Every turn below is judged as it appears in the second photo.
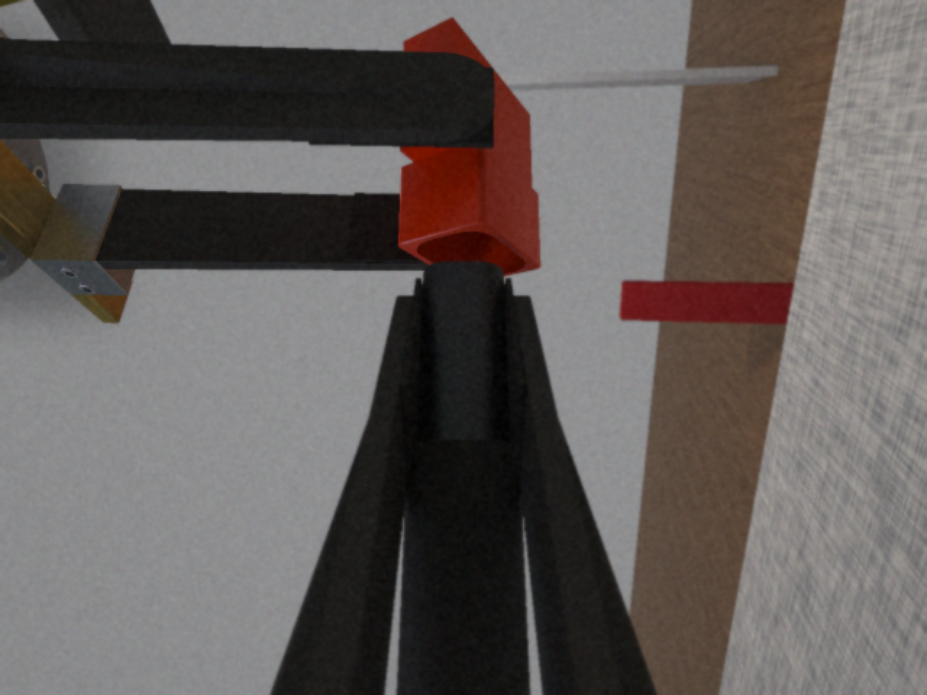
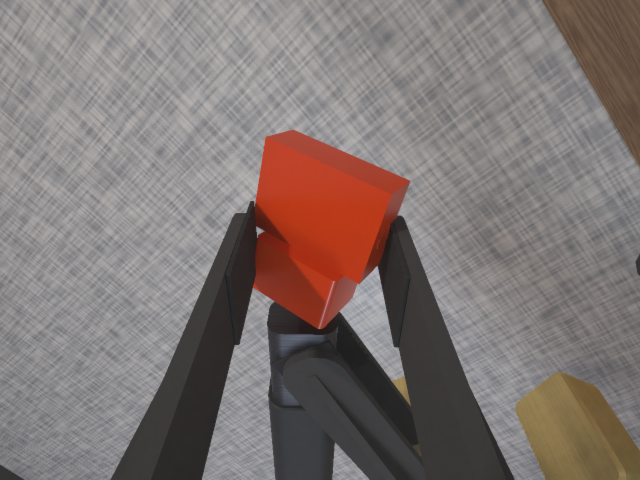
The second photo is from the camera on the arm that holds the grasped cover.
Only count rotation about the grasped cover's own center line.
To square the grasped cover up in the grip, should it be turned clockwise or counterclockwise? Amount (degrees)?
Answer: 32° counterclockwise
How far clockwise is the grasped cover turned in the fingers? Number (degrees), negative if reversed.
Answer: 32
